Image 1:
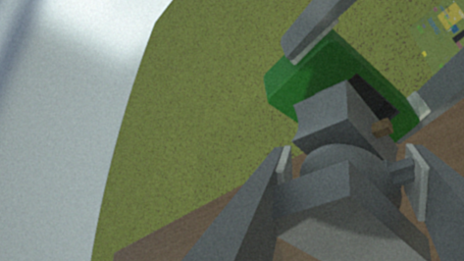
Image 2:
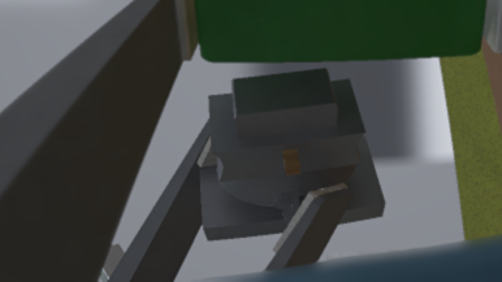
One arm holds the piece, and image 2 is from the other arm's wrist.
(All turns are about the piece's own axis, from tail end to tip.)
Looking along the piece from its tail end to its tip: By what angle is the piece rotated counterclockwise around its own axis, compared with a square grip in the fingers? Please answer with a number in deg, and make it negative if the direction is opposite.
+31
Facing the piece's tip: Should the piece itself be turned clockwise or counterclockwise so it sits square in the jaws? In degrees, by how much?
Counterclockwise, 31°
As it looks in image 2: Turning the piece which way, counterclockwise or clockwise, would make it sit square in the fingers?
Counterclockwise
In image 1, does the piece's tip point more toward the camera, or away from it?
Away
